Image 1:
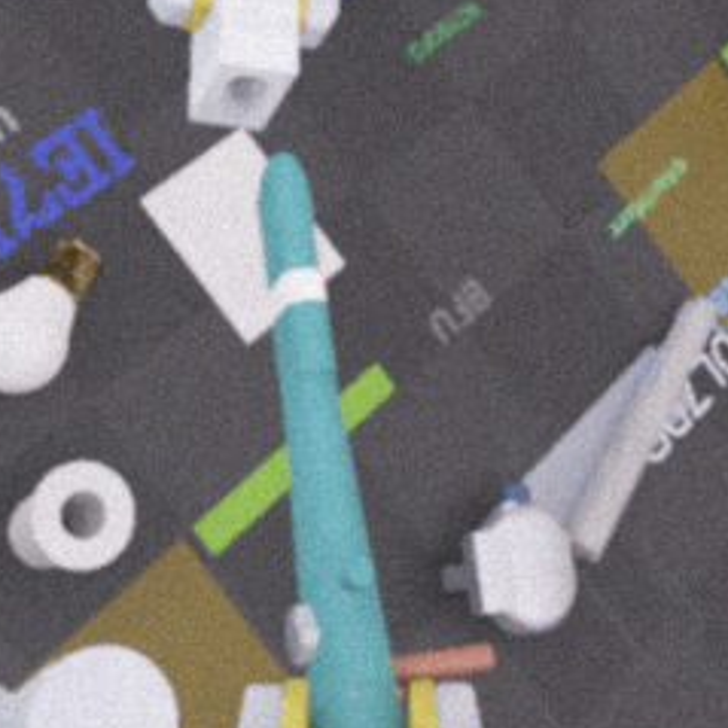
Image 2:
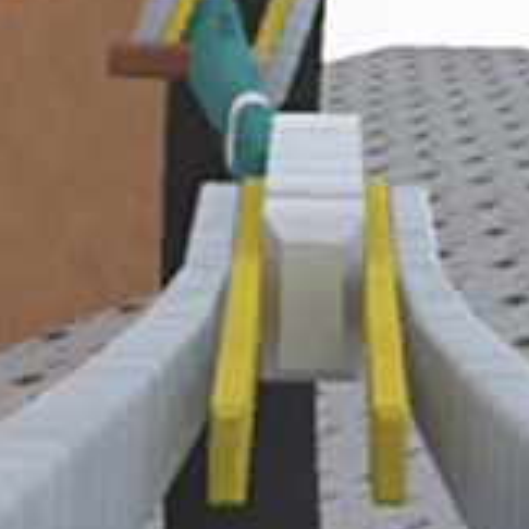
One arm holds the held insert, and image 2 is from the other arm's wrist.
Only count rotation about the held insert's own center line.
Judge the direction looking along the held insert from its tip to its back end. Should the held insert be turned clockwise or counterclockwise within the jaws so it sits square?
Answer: clockwise
